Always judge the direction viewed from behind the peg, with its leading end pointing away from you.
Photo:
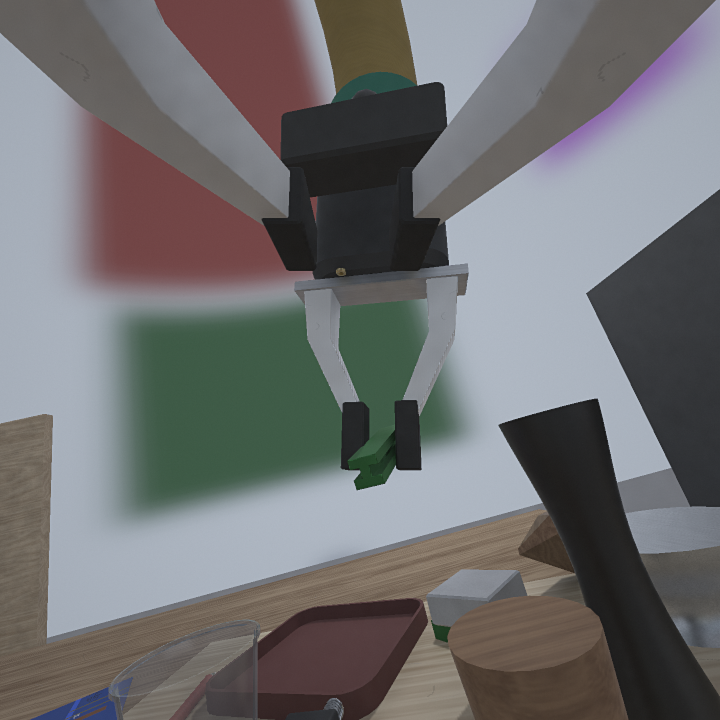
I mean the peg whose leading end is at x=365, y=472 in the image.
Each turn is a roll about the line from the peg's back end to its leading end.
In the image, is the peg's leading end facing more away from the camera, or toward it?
toward
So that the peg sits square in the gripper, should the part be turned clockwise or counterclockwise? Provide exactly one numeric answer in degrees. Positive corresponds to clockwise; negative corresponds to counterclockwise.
-15
